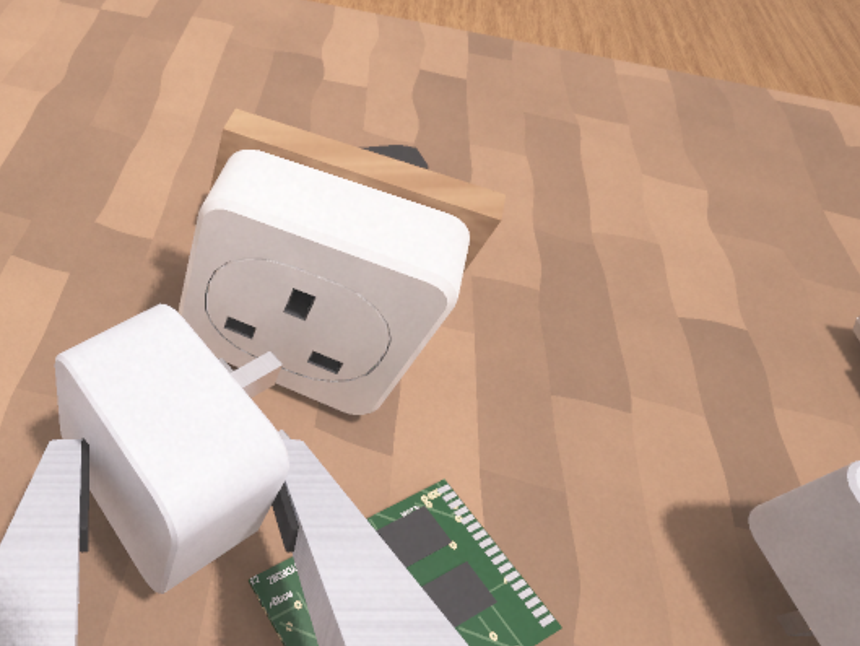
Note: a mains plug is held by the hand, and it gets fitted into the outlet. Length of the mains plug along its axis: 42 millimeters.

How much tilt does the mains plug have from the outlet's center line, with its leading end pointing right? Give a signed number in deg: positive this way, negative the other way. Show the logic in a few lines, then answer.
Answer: Leading end at [267, 384]
30 mm back along its center line: [155, 449]
If it were straight, that would be at [220, 504]
The difference has a component of 81.1 px left
At about 5.07 px/mm, that's 81.1 / 5.07 = 16.0 mm
Its tail end leans asin(16.0 / 30) = 32° that way, so its leading end points right
Answer: +32
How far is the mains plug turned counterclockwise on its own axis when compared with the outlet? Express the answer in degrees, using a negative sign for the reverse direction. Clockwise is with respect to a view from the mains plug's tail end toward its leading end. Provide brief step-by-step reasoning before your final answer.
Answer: Across its leading end, its midline runs from [227, 339] to [310, 435]
Matched to the outlet, that would run from [227, 338] to [310, 436]
So it's rolled about 2° counterclockwise
Answer: +2
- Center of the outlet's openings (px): [291, 323]
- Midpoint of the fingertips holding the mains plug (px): [174, 448]
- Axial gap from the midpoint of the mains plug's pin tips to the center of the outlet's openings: 18.8 mm
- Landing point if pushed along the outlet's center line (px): [291, 323]
